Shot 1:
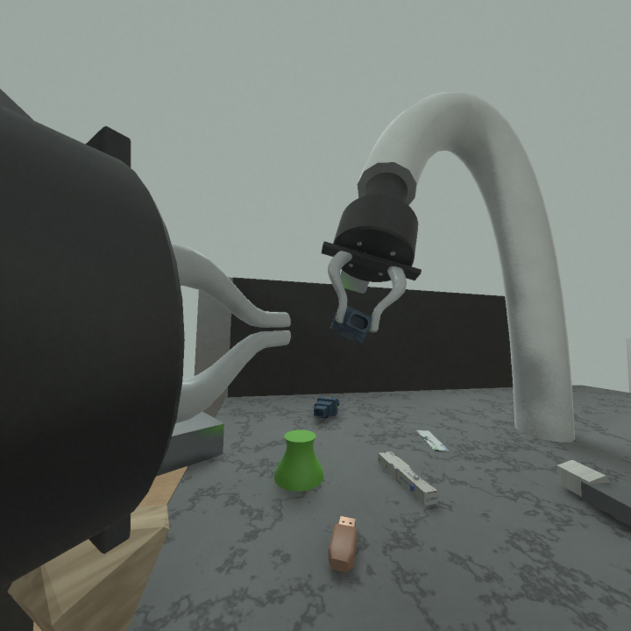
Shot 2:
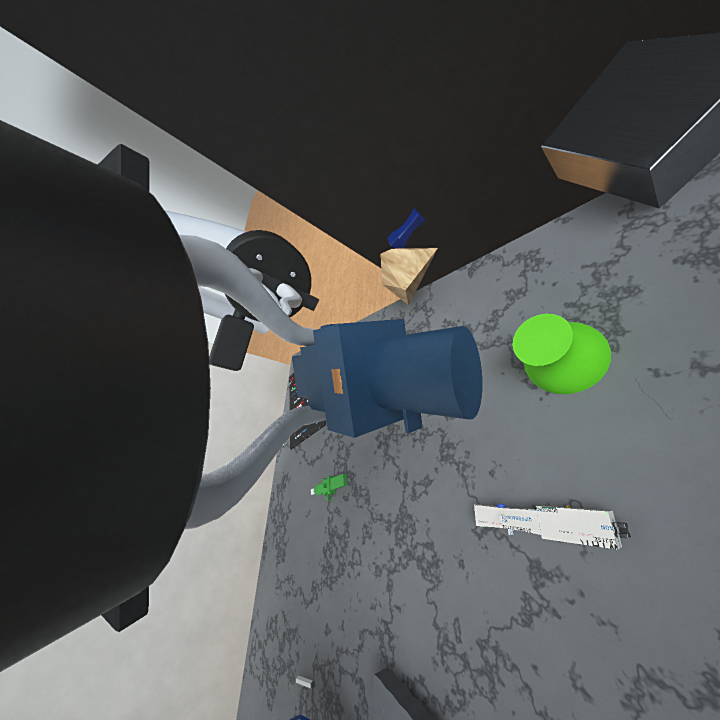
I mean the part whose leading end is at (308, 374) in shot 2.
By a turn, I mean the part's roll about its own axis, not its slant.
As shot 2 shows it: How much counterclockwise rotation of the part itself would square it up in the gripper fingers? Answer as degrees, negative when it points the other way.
-9
